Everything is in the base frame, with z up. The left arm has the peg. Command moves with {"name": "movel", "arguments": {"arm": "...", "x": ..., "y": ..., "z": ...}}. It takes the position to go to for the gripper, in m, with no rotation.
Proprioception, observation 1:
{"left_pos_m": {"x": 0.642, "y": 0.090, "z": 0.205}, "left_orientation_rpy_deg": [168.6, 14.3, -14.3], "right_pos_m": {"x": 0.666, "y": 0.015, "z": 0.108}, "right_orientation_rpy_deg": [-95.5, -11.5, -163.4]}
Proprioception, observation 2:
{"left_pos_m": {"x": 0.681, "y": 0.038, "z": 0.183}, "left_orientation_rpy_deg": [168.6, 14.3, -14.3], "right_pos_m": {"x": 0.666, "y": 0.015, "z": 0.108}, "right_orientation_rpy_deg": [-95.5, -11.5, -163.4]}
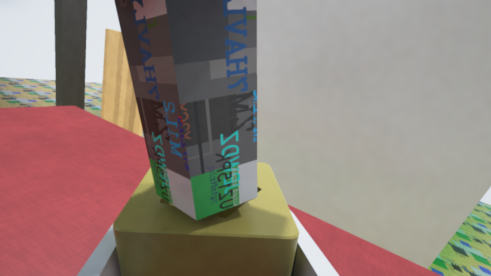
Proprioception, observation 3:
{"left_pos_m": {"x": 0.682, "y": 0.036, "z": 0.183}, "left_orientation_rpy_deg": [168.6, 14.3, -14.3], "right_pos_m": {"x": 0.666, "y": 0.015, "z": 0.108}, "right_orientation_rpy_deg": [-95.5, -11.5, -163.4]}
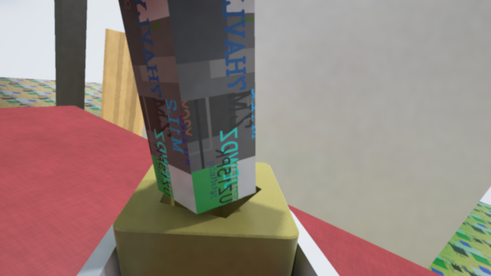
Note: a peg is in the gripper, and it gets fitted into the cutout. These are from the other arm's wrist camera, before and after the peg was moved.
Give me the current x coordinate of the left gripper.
0.682 m
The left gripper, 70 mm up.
{"name": "movel", "arguments": {"arm": "left", "x": 0.682, "y": 0.036, "z": 0.253}}
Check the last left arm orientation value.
[168.6, 14.3, -14.3]
